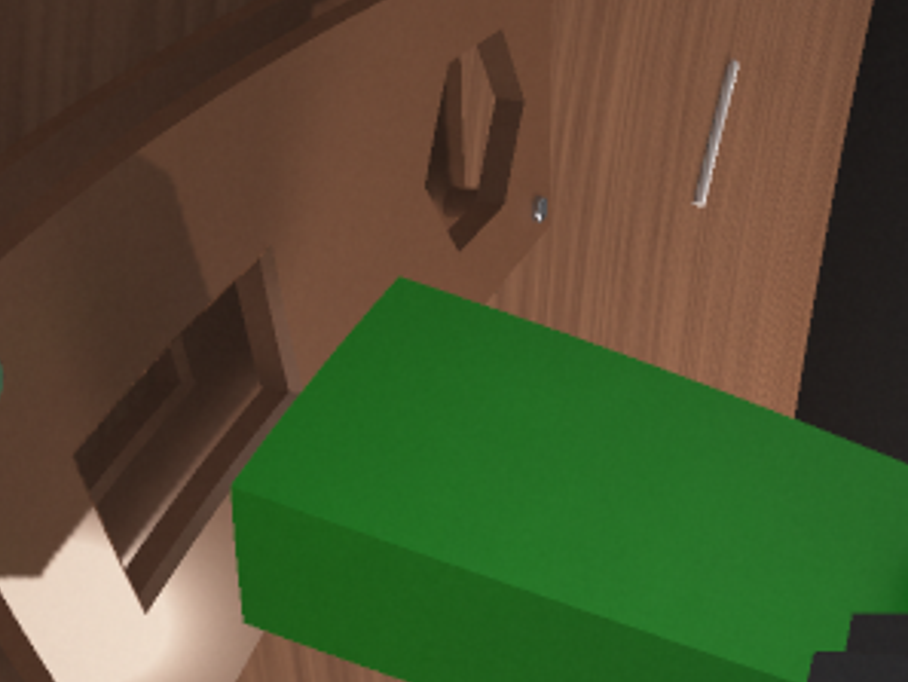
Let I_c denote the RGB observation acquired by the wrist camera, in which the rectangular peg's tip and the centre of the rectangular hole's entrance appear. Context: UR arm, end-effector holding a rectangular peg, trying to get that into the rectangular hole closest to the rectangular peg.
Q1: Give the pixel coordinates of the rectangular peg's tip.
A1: (318, 438)
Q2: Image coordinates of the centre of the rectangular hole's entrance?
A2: (203, 418)
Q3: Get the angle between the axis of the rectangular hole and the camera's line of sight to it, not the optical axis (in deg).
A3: 53°
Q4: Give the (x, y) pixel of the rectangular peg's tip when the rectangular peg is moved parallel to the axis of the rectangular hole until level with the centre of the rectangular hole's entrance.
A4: (194, 425)
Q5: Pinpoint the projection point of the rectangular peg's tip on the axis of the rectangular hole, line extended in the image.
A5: (326, 431)
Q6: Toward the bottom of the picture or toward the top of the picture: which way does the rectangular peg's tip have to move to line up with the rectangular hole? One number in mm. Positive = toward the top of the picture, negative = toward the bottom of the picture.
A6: 0.7
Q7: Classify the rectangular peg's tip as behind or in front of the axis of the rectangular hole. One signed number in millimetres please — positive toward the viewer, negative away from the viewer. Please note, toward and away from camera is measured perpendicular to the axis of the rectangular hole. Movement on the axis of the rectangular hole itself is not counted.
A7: 1.2
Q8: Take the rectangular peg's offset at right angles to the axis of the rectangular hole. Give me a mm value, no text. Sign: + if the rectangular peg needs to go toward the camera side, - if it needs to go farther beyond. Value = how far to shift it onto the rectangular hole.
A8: -1.2
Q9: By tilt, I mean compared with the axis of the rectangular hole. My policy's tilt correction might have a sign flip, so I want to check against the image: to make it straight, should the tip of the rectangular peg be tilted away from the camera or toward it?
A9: The tip should be tilted away from the camera.
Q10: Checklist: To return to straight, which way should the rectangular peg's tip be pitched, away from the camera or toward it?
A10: The tip should be pitched 11° away from the camera.
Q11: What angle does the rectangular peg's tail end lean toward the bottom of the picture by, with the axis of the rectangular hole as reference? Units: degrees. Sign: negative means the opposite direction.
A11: 11
